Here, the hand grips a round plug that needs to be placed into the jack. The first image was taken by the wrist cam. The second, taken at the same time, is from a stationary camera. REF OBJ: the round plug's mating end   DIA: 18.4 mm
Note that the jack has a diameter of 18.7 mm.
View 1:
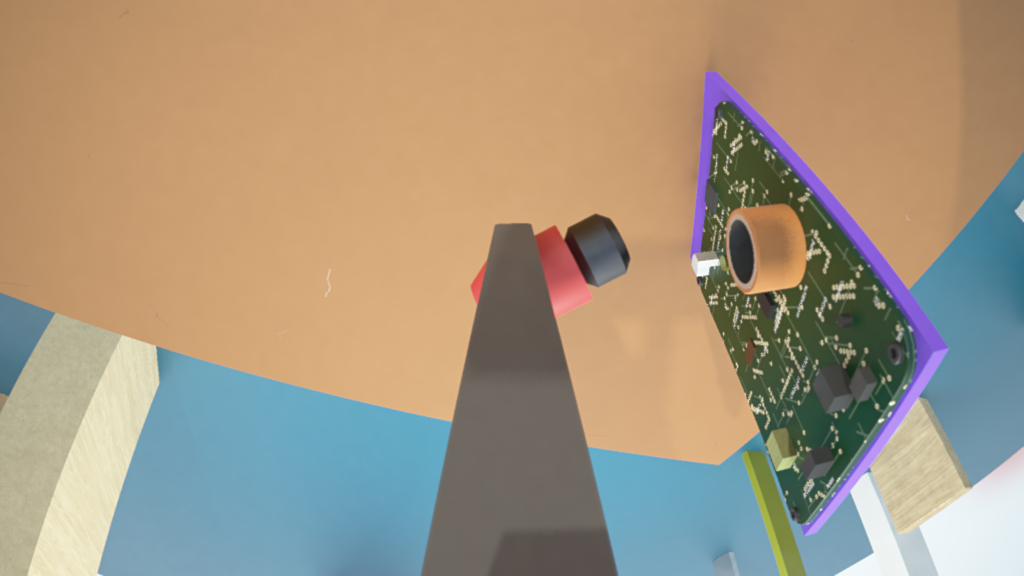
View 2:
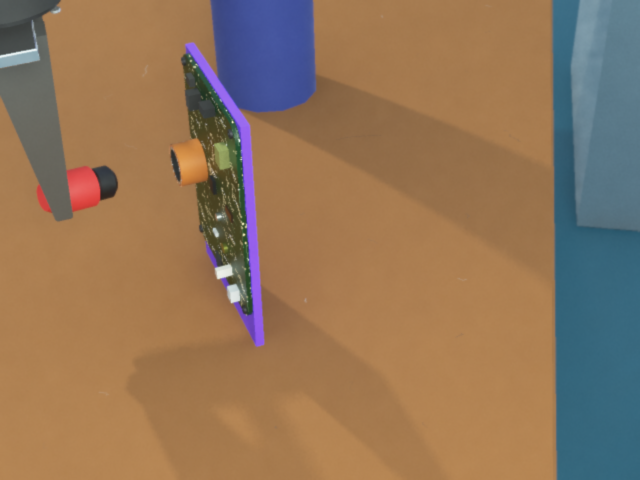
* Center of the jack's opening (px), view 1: (741, 251)
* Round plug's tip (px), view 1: (619, 238)
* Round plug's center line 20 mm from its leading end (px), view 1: (554, 271)
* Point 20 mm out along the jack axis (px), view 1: (676, 260)
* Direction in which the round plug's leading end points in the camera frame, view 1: [0.89, -0.45, -0.10]
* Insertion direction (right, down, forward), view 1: [0.99, -0.13, -0.03]
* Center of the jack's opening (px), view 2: (175, 165)
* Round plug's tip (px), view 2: (112, 180)
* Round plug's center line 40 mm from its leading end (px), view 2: (46, 196)
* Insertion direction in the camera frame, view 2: [0.93, -0.24, 0.29]
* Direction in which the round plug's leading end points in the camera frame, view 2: [0.77, -0.25, 0.59]
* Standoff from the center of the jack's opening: 35 mm
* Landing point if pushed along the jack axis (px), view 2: (173, 166)
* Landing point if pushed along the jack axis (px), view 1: (738, 224)
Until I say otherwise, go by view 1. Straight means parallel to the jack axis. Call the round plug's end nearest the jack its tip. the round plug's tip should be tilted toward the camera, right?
no
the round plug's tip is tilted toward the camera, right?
yes
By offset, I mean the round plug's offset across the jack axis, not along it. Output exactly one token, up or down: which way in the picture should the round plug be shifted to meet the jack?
down
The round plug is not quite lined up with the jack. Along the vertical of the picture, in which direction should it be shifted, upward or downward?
Downward
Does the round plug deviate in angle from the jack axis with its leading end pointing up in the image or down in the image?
Up
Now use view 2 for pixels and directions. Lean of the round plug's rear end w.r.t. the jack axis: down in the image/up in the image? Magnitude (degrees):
Down, 1 deg
